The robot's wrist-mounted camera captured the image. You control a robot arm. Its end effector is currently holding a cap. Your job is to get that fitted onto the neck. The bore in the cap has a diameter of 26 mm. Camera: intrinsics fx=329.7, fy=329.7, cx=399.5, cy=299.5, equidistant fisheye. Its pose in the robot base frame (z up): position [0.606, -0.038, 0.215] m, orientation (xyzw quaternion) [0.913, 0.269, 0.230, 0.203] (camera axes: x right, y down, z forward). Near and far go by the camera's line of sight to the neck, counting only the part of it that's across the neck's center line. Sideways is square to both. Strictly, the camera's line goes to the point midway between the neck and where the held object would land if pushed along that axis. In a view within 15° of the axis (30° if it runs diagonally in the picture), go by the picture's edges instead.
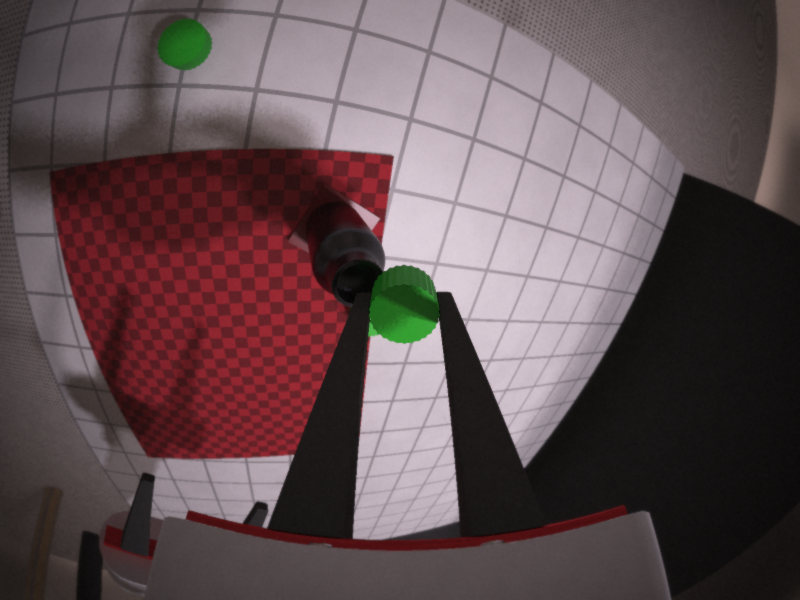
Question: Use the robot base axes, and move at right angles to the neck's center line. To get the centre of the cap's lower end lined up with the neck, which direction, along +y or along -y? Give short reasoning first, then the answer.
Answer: Move right ≈ -16.0 mm, along [0.47, 0.88, 0.00]
Move to the far side ≈ -13.4 mm, along [0.88, -0.47, 0.00]
y: -16.0 × 0.88 + -13.4 × -0.47 = -7.8 mm
Answer: -y

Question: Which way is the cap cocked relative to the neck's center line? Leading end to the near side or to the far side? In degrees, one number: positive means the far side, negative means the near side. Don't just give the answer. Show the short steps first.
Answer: Leading end at [404, 293]
10 mm back along its center line: [404, 304]
If it were straight, that would be at [411, 304]
The difference has a component of 2.6 px to the near side
At about 1.82 px/mm, that's 2.6 / 1.82 = 1.4 mm
Its rear end leans asin(1.4 / 10) = 8° that way, so its leading end points to the far side
Answer: 8

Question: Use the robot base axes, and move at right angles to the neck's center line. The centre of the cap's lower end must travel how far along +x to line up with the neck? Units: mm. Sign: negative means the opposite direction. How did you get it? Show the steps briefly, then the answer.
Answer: Move right ≈ -16.0 mm, along [0.47, 0.88, 0.00]
Move to the far side ≈ -13.4 mm, along [0.88, -0.47, 0.00]
x: -16.0 × 0.47 + -13.4 × 0.88 = -19.3 mm
Answer: -19.3

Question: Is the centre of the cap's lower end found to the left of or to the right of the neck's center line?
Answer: right

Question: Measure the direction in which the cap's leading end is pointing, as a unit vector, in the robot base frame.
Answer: [0.26, 0.18, -0.95]

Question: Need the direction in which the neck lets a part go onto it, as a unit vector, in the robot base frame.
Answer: [0.00, 0.00, -1.00]

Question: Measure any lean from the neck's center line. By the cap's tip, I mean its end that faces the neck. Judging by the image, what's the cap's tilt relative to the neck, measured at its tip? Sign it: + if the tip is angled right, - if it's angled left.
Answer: 16°

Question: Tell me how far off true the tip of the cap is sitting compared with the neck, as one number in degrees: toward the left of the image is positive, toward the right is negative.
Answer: -16°

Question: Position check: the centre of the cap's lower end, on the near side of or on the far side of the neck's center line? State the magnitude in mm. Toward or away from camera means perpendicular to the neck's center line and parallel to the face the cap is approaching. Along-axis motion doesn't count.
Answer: far side, 13.4 mm

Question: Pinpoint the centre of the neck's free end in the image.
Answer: [358, 284]

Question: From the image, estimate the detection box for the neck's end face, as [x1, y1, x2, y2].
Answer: [332, 260, 384, 307]

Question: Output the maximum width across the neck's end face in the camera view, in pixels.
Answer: 52 px

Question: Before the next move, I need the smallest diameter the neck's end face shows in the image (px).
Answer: 45 px

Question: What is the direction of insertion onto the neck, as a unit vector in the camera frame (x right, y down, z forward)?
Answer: [-0.31, -0.49, 0.81]

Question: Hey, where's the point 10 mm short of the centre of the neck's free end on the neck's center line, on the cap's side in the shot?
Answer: [363, 295]

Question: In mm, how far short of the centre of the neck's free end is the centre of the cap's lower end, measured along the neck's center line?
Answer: 4.8 mm

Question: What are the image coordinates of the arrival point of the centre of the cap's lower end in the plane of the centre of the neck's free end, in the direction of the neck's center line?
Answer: [400, 288]

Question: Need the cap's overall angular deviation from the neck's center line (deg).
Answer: 18°

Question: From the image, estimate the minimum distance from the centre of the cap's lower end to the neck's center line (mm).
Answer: 20.9 mm
